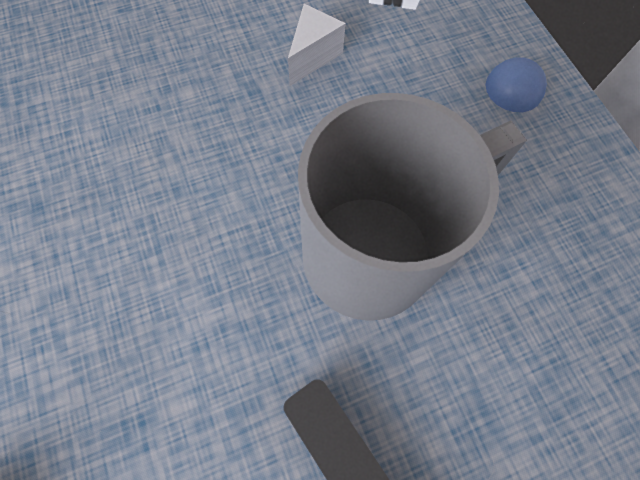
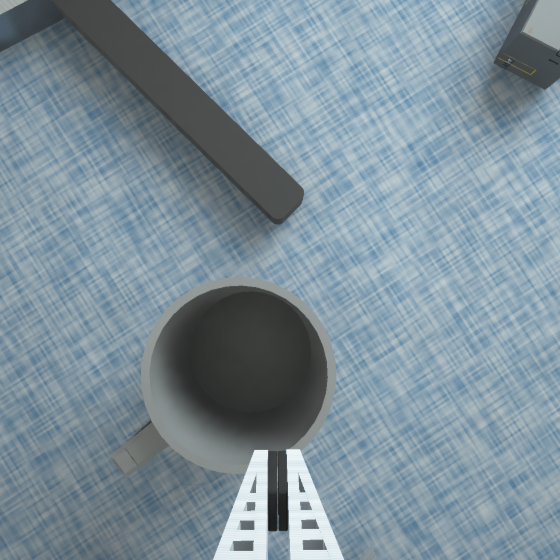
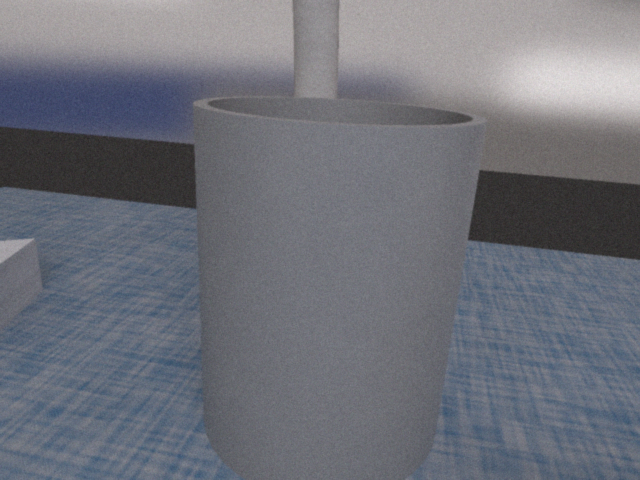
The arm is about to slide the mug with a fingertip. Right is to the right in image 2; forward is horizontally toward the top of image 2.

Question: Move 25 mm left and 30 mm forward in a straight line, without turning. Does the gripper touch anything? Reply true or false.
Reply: false
